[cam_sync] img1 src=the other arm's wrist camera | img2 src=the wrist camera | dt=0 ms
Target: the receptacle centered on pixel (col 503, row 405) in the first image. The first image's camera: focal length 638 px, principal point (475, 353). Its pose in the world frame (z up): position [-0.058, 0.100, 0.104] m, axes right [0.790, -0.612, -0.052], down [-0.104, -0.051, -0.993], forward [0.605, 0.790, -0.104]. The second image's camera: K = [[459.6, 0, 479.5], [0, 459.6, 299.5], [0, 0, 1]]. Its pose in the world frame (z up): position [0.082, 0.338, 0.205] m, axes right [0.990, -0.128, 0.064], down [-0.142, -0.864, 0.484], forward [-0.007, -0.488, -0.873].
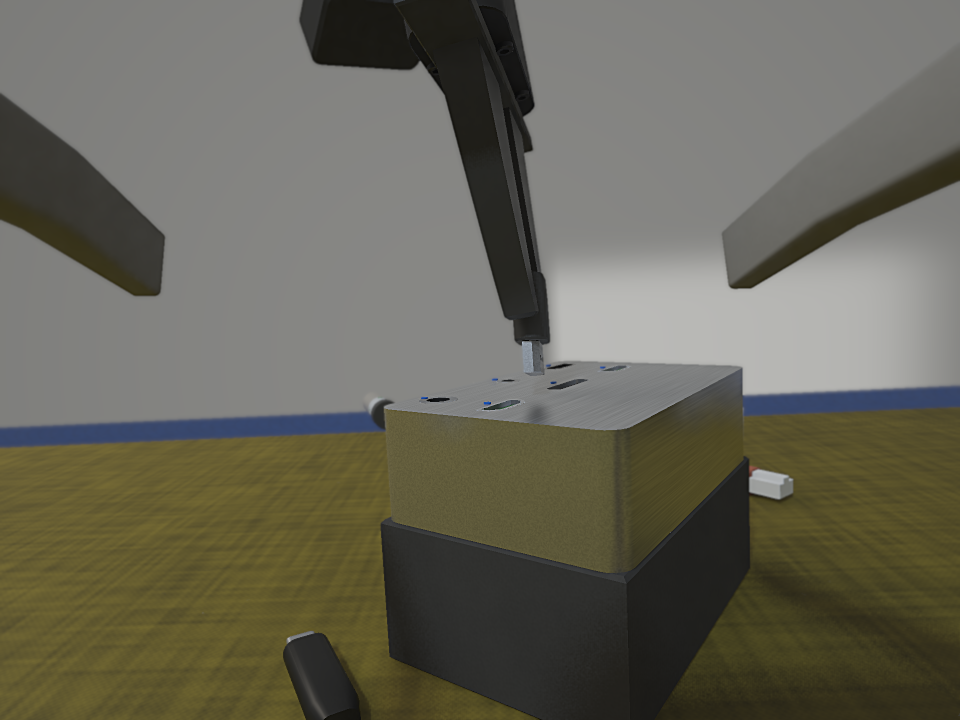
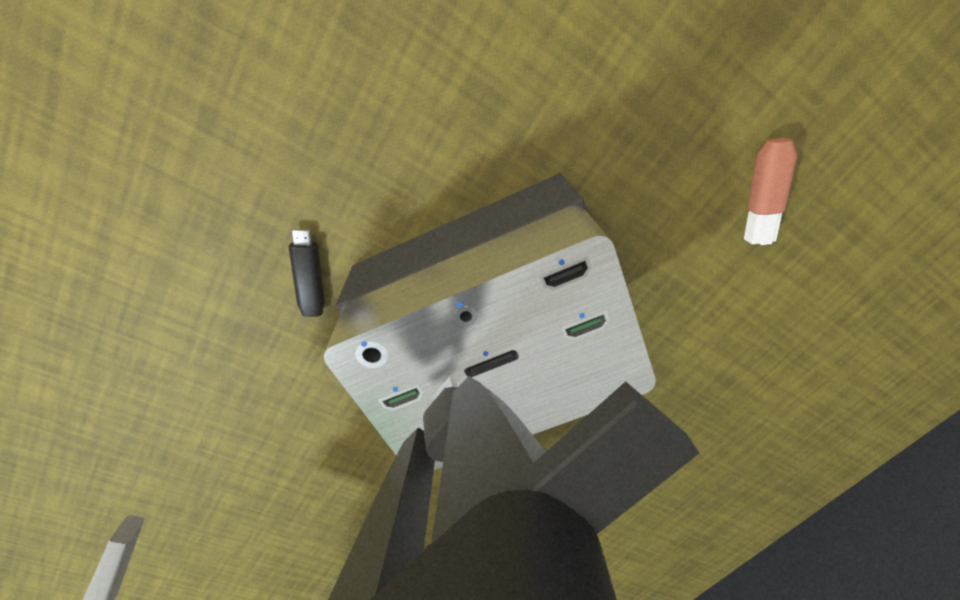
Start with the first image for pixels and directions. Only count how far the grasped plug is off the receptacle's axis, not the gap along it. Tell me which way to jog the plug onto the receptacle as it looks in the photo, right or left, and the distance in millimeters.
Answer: Left, 8.8 millimeters

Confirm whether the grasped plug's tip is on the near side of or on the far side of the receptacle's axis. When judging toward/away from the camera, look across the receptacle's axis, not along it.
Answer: Far side

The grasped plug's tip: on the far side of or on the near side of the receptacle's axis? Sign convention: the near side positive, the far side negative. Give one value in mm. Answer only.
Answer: -13.9

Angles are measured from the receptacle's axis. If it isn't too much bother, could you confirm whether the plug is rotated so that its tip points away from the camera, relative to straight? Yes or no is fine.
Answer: No

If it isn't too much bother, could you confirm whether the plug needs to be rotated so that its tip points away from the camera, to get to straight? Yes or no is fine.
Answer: Yes

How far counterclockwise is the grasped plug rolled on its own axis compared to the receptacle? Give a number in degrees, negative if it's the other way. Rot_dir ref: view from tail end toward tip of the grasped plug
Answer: 25

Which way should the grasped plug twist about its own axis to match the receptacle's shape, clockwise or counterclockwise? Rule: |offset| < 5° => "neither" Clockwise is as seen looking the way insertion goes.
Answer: Clockwise
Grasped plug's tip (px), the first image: (534, 374)
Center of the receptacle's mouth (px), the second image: (402, 398)
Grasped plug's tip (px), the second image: (442, 393)
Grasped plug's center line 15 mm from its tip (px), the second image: (446, 416)
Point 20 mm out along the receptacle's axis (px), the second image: (397, 439)
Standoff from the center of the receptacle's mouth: 5.9 mm
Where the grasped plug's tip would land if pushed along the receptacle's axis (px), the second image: (442, 383)
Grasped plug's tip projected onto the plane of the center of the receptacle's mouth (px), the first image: (535, 394)

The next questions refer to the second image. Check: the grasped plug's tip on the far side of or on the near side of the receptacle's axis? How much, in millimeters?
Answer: 8.3 mm to the near side

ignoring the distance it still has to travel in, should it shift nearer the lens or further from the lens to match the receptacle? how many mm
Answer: further from the lens, 8.3 mm
